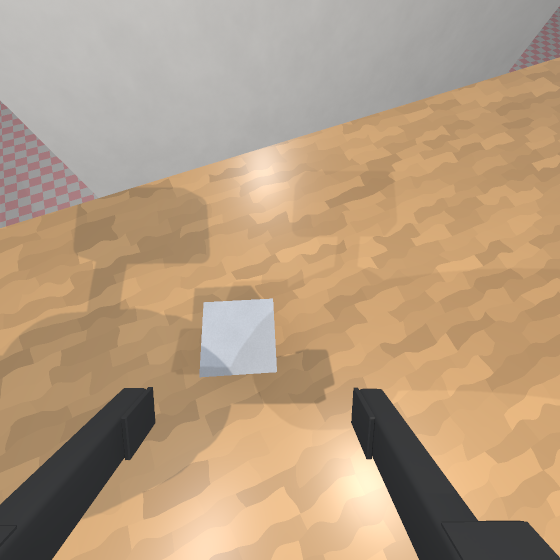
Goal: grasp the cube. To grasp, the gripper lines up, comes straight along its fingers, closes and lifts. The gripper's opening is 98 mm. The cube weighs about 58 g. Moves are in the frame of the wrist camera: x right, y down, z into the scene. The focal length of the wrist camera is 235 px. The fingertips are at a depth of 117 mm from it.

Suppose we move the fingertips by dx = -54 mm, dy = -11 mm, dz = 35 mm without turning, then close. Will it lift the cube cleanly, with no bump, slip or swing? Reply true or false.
false

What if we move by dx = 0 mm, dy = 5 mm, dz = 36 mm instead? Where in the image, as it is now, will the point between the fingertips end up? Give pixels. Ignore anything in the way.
(260, 383)

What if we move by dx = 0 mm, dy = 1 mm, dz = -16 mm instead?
(250, 427)

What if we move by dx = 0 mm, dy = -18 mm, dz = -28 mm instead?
(245, 397)
